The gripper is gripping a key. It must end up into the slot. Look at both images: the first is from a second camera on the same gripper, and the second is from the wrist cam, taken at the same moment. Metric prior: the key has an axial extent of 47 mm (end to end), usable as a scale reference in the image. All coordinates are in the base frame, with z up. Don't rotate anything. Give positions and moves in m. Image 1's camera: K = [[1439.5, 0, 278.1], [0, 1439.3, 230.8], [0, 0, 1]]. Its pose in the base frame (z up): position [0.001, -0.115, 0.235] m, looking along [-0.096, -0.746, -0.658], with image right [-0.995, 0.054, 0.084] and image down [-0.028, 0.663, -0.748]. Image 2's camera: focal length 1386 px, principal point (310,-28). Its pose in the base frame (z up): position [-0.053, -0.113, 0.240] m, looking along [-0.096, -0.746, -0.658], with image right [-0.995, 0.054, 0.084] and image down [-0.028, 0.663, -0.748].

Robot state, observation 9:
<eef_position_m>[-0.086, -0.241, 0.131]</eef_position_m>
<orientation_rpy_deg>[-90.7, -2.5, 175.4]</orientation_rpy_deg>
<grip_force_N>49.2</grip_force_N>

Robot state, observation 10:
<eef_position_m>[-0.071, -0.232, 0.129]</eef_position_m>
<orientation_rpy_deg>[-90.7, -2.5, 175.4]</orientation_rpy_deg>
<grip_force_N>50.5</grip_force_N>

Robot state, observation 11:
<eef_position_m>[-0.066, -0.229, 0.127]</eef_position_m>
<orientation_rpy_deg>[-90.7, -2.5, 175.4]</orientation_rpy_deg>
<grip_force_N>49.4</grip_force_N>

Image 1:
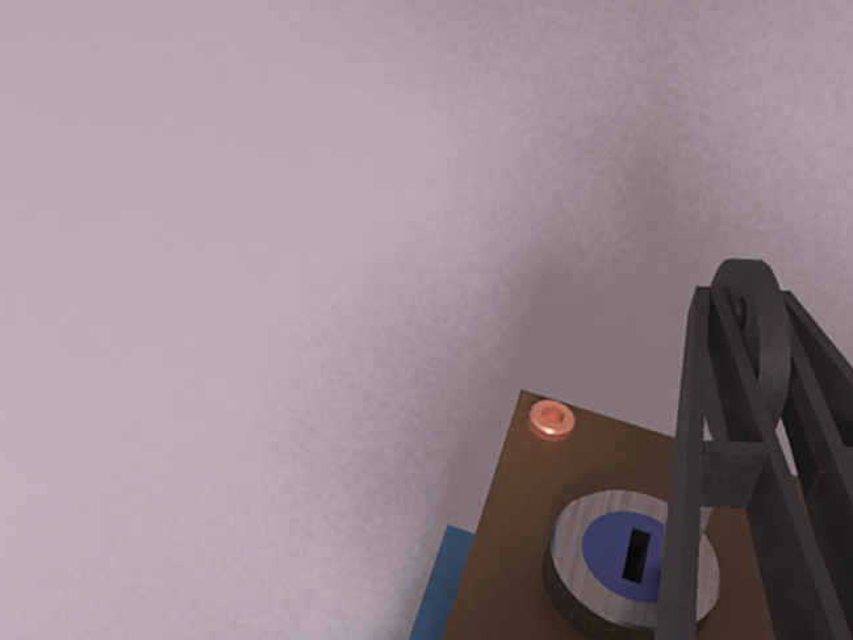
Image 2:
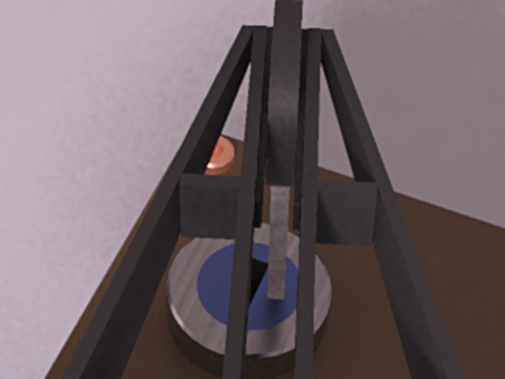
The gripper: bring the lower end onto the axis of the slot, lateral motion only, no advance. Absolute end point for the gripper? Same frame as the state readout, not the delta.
[-0.063, -0.231, 0.127]

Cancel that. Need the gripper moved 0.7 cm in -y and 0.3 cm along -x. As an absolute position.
[-0.069, -0.236, 0.127]
